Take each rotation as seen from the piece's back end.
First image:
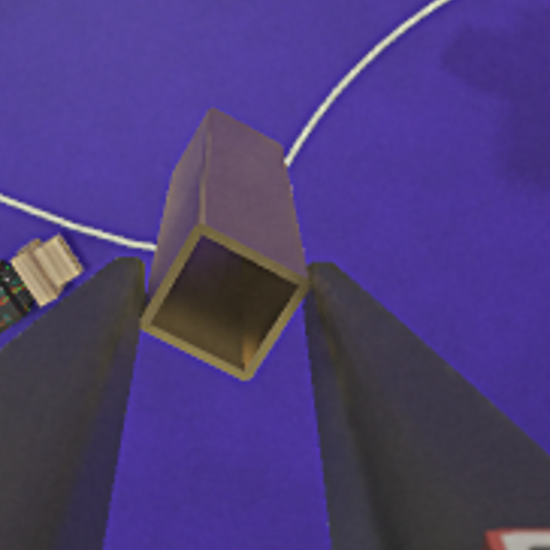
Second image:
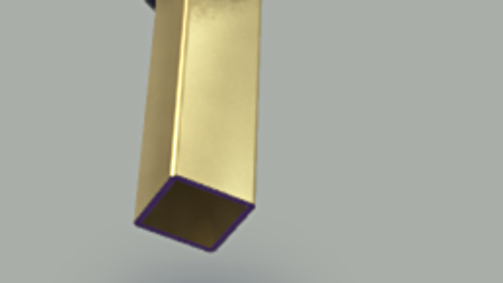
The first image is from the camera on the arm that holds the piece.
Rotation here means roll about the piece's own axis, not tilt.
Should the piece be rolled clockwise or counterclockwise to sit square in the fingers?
counterclockwise
